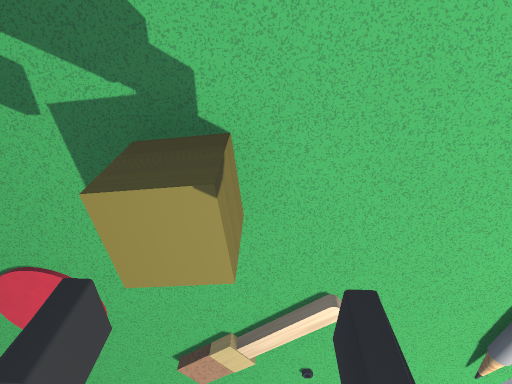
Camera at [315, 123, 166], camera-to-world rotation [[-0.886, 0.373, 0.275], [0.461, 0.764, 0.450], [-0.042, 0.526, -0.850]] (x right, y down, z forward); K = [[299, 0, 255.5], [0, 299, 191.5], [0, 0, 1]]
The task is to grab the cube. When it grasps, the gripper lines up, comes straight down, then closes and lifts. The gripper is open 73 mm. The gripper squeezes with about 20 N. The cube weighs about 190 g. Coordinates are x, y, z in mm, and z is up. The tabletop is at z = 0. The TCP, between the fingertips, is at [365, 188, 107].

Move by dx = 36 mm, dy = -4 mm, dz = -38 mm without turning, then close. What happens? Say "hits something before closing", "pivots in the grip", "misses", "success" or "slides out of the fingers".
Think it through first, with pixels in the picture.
Open fingertips: [78, 251] and [240, 257]
Their height above the table: 69 mm
Way in: clear.
Between the pads: nothing. They close 9 mm short of it.
Answer: misses

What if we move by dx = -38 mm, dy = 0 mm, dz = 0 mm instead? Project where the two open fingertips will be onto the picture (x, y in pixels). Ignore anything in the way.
[206, 268] and [472, 279]

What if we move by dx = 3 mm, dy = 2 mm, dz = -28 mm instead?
[135, 251] and [319, 258]

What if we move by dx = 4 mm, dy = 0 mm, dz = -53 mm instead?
[151, 211] and [308, 216]
